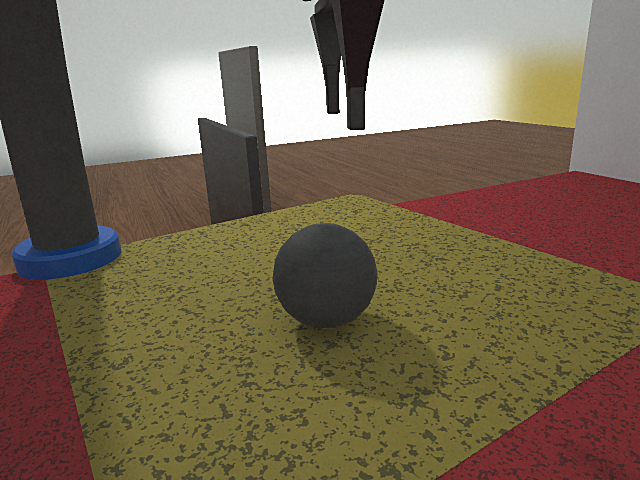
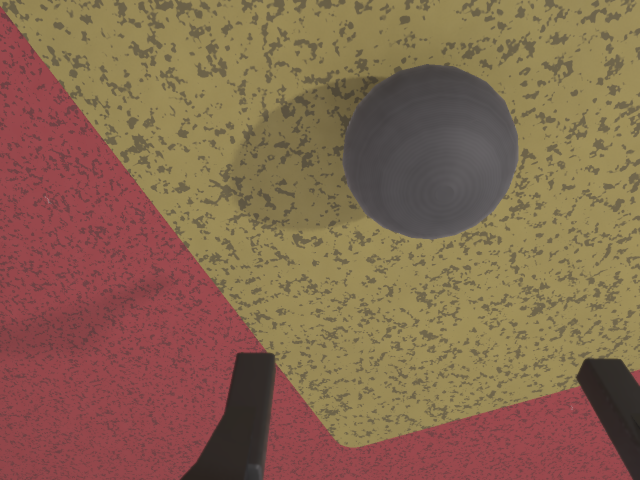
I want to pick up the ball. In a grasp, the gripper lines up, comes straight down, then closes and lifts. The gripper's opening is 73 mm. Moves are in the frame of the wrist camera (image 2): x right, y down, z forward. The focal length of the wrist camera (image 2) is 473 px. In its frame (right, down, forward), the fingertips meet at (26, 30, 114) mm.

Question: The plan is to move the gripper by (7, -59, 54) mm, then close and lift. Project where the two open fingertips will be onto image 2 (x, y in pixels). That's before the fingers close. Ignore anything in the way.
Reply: (309, 156) and (515, 159)

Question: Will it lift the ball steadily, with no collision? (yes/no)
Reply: no

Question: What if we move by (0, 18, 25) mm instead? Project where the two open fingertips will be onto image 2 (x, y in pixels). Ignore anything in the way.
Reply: (283, 401) and (532, 406)

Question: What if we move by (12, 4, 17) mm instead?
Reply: (323, 361) and (586, 365)
